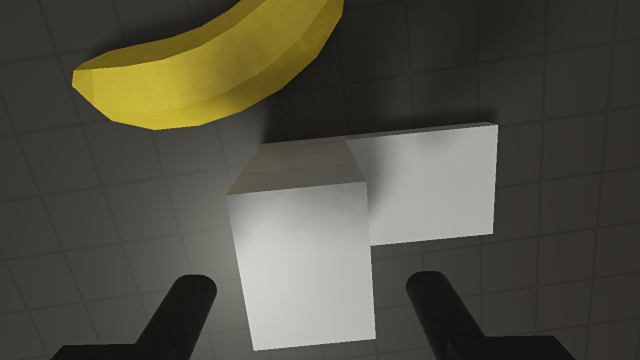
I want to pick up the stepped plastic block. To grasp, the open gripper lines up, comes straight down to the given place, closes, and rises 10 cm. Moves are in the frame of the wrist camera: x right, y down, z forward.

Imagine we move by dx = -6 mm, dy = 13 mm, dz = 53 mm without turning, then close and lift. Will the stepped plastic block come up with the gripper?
No

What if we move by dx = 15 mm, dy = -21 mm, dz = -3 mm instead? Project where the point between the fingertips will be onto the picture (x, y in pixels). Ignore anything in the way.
(362, 216)

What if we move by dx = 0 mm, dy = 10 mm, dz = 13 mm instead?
(312, 305)
